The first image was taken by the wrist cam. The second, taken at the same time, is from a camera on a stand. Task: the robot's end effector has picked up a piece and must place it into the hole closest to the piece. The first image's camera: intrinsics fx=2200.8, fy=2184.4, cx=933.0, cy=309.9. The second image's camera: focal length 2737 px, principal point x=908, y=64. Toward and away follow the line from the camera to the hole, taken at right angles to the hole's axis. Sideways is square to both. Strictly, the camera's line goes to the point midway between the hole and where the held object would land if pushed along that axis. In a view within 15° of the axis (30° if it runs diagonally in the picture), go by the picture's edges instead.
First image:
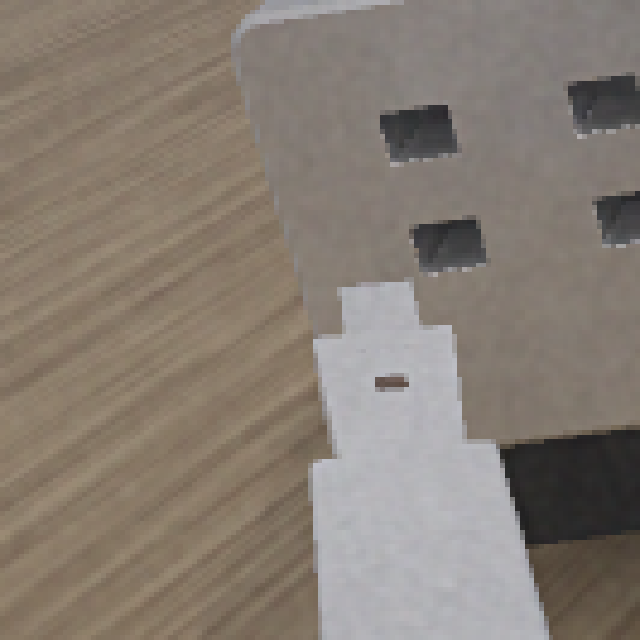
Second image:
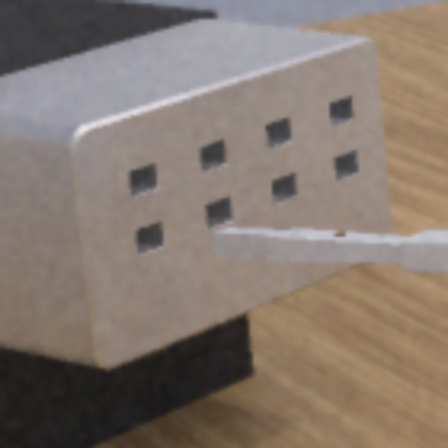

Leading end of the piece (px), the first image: x=377, y=306
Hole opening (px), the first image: x=449, y=246
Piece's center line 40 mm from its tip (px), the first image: x=425, y=592
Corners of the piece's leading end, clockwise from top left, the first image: x=338, y=286, x=410, y=279, x=414, y=326, x=343, y=333
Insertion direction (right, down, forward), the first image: [0.00, -0.39, 0.92]
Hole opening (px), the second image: x=150, y=238
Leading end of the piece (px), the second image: x=219, y=241
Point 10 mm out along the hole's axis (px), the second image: x=203, y=247
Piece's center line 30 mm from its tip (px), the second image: x=429, y=251
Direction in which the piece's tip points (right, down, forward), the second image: [-0.97, -0.02, 0.26]
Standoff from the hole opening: 14.4 mm
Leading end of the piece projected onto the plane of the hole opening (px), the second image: x=142, y=228
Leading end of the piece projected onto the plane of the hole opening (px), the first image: x=425, y=225
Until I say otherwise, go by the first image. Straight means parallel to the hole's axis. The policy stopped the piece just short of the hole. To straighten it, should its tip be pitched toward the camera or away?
Its tip should be pitched toward the camera.
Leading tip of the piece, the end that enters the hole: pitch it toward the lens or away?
Toward the lens
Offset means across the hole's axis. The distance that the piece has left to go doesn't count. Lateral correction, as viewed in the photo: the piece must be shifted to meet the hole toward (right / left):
Right
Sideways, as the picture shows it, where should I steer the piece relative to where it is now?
Further right
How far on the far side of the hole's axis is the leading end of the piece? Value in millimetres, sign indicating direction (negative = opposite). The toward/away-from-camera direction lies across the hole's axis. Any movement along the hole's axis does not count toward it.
-0.5
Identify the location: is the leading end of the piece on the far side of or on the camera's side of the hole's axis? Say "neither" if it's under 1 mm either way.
neither
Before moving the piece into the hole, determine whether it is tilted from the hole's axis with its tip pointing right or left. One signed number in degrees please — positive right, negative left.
-12.3
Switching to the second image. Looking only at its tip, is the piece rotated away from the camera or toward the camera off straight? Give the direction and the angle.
Toward the camera, 15.1°
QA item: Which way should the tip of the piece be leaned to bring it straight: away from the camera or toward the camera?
The tip should be leaned 15.1° away from the camera.
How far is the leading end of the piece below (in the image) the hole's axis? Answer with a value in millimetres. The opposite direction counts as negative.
-1.1
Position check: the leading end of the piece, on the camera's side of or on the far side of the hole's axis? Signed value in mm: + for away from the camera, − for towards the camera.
-1.8
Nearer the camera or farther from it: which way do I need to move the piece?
Farther from it.
